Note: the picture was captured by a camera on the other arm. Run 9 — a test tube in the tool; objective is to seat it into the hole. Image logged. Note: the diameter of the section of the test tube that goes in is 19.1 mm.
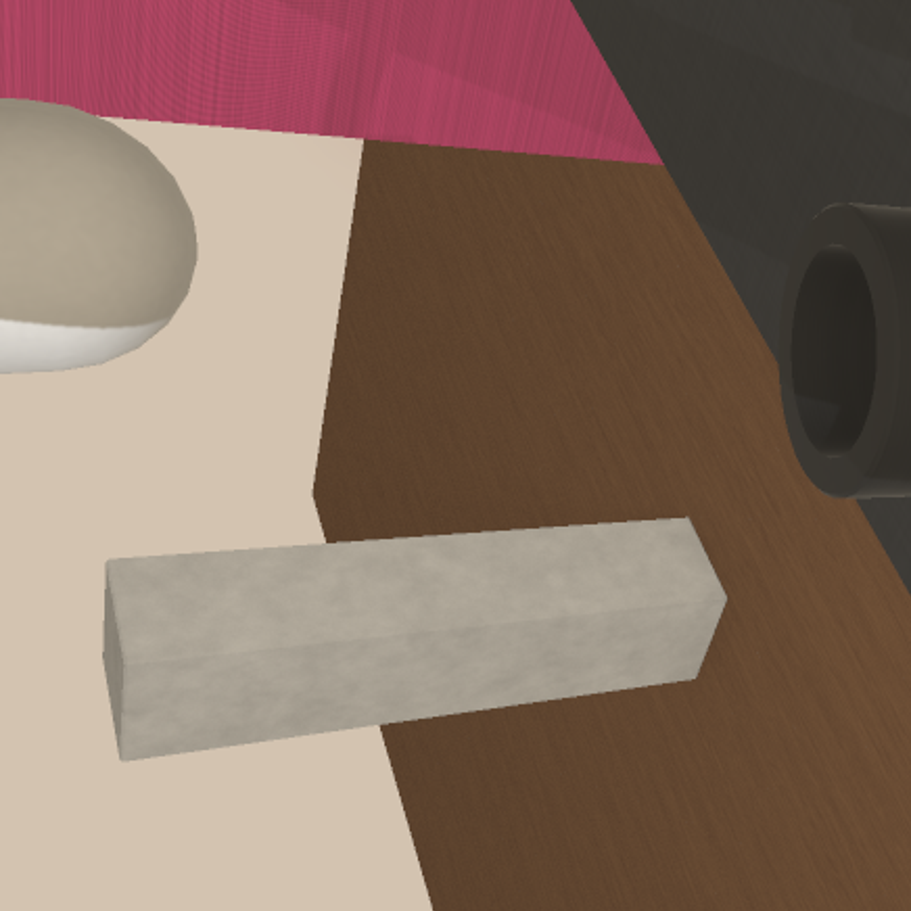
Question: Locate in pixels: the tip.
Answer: (193, 236)
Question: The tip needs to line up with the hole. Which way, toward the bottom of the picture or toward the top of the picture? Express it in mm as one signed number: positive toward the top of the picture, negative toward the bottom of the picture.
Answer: -7
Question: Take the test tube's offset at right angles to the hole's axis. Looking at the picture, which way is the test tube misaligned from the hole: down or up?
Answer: Up
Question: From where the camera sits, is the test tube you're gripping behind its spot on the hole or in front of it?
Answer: Behind
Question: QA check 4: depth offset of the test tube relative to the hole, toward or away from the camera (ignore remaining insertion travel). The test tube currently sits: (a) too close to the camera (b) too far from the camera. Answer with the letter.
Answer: b
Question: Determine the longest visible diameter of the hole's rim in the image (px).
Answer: 214 px
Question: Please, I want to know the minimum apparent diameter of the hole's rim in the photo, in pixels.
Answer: 85 px
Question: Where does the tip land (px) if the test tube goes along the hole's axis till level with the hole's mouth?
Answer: (821, 272)
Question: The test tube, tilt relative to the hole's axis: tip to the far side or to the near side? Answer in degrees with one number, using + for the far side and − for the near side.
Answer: 4
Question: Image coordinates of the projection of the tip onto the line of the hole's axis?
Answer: (197, 334)
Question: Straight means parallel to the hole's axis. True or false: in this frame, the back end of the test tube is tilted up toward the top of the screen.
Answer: False
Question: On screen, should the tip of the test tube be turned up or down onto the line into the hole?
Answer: down
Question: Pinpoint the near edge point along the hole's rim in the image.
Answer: (876, 356)
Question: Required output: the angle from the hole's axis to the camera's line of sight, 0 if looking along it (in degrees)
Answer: 67°
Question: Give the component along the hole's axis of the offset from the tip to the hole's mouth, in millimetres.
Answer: 51 mm
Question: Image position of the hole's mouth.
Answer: (831, 351)
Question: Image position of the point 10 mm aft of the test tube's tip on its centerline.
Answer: (31, 237)
